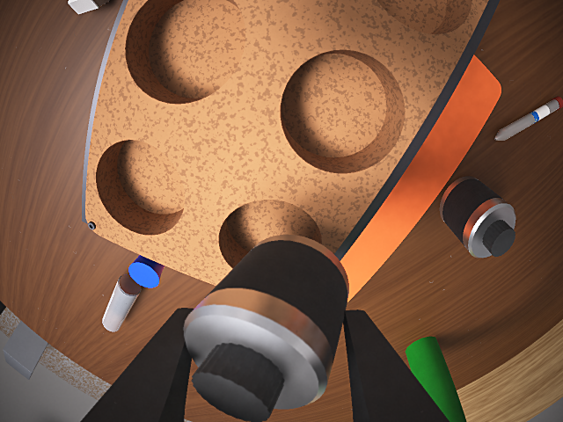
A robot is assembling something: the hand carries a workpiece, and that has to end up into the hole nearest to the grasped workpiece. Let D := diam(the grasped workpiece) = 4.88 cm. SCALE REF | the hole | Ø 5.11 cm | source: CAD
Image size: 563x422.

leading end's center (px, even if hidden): [295, 282]
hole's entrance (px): [269, 246]
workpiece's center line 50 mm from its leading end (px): [248, 367]
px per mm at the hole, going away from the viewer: 1.6
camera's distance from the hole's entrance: 12.9 cm
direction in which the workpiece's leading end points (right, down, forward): [0.32, -0.34, 0.88]
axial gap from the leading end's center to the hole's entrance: 18.4 mm
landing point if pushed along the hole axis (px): [294, 256]
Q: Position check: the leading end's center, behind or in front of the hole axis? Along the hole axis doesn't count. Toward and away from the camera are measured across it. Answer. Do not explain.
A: behind
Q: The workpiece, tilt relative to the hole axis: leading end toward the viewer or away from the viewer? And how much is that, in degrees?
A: away, 9.9°
